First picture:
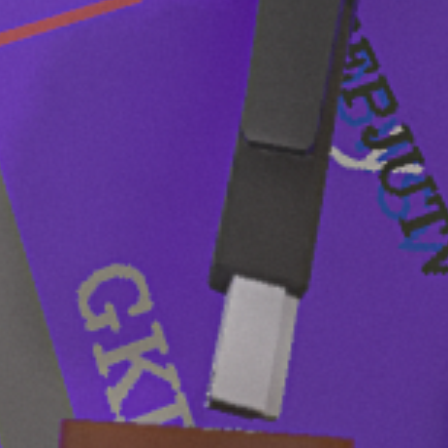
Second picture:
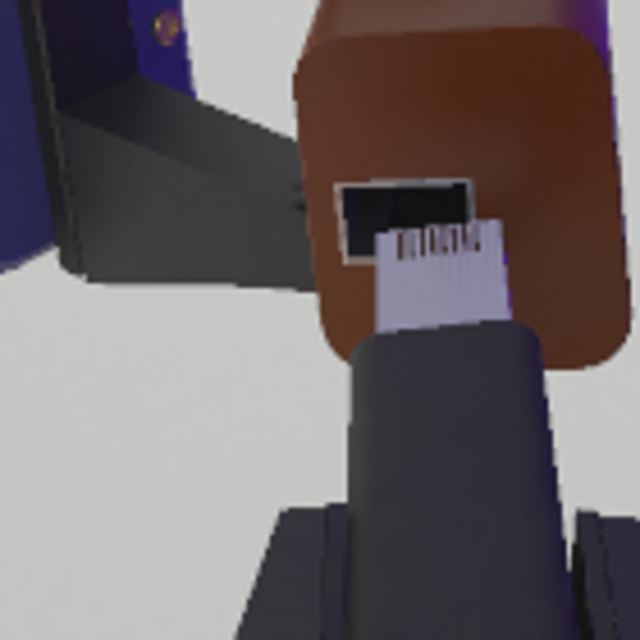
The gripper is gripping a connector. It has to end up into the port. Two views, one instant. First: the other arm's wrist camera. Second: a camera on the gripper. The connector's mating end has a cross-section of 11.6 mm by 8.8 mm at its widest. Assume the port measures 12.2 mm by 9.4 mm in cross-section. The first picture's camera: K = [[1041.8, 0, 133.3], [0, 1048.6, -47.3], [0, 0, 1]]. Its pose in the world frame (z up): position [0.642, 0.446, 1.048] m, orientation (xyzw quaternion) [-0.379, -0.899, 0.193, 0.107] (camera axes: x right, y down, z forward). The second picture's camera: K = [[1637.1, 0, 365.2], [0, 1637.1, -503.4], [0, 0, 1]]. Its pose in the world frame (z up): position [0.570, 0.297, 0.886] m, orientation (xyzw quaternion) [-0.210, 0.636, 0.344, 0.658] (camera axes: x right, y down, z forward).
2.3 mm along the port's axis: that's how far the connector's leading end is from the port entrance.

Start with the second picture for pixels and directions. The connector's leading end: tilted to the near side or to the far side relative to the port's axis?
near side

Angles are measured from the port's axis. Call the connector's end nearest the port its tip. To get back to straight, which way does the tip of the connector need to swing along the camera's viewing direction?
Away from the camera

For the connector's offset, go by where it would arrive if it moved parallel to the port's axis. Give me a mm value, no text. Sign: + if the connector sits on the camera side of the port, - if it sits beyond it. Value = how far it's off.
-1.2

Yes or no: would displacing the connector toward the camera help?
Yes

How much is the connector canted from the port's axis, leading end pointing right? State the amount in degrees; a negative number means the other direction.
-7

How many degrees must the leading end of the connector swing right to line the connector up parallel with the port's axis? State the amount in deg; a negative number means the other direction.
7
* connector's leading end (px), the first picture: (233, 409)
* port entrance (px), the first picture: (217, 428)
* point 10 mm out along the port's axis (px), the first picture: (220, 341)
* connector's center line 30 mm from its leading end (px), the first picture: (275, 181)
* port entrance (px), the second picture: (406, 220)
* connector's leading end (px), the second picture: (441, 253)
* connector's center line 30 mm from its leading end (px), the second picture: (458, 537)
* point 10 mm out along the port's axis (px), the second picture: (396, 282)
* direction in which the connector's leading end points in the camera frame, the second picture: [0.00, -0.28, 0.96]
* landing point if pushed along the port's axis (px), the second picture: (443, 239)
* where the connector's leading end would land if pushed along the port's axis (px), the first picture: (232, 429)

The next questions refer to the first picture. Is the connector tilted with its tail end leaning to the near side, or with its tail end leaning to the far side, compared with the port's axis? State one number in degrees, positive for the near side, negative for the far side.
-6

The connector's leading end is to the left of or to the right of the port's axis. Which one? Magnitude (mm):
right, 1.9 mm

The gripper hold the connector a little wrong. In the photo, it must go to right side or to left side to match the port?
Left side
